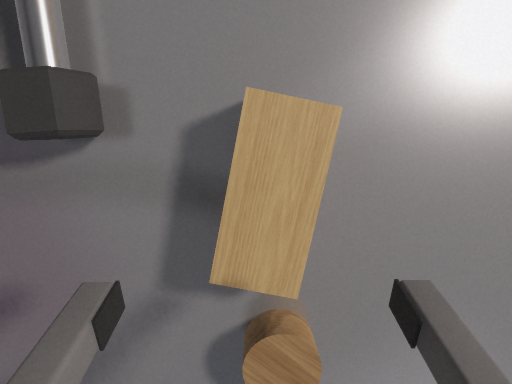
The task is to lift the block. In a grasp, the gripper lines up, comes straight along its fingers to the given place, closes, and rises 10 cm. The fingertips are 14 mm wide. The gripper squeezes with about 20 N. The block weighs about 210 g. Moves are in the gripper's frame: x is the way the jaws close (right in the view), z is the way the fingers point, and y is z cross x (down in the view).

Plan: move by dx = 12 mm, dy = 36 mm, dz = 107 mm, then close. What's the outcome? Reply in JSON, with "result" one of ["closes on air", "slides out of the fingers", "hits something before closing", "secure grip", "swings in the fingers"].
{"result": "secure grip"}

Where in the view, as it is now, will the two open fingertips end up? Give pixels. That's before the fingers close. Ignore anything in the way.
(202, 230) and (341, 229)
